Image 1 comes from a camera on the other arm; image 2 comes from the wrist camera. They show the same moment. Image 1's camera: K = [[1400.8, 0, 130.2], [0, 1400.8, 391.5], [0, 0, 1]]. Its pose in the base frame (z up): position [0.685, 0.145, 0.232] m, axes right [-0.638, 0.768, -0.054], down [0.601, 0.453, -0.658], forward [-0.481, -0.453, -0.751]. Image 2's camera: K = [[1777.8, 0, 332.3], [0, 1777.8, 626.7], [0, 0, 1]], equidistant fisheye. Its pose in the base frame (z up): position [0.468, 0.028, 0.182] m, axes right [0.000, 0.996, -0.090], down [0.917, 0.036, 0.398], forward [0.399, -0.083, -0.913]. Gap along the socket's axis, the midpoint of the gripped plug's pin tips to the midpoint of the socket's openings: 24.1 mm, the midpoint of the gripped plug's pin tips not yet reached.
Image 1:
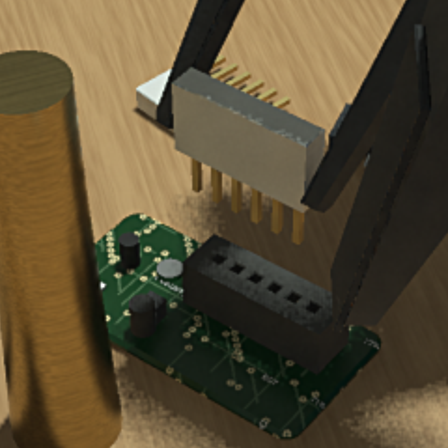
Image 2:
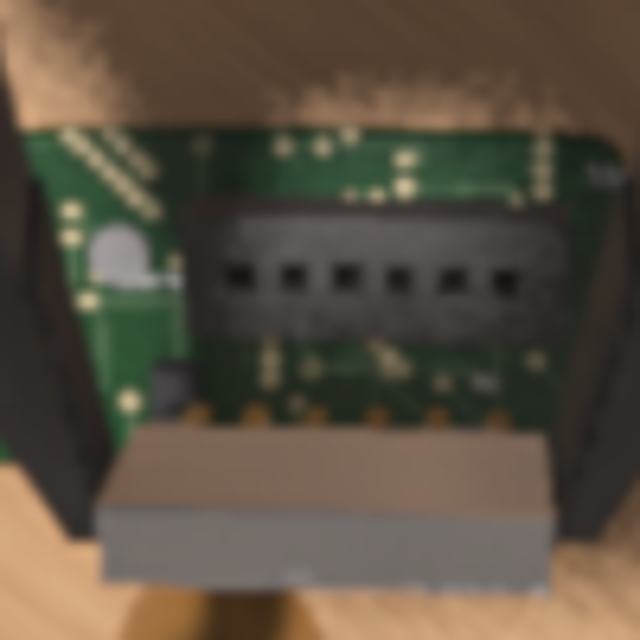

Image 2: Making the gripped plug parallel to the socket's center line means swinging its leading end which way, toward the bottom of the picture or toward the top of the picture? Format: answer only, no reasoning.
down

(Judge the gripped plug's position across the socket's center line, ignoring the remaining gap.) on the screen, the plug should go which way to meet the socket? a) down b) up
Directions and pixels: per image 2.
b

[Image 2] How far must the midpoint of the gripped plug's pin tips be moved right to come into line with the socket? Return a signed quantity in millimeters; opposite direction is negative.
0.4
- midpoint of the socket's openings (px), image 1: [265, 282]
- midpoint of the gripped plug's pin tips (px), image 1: [246, 215]
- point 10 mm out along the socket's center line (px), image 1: [265, 248]
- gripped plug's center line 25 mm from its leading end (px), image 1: [246, 120]
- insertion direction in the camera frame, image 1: [0.05, 0.66, 0.75]
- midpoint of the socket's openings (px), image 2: [373, 280]
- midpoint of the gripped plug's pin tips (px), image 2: [348, 417]
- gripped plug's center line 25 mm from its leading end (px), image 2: [326, 531]
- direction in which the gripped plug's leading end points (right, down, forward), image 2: [0.07, -0.43, 0.90]
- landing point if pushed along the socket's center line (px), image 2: [368, 346]
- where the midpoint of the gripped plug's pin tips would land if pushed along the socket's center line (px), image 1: [245, 298]
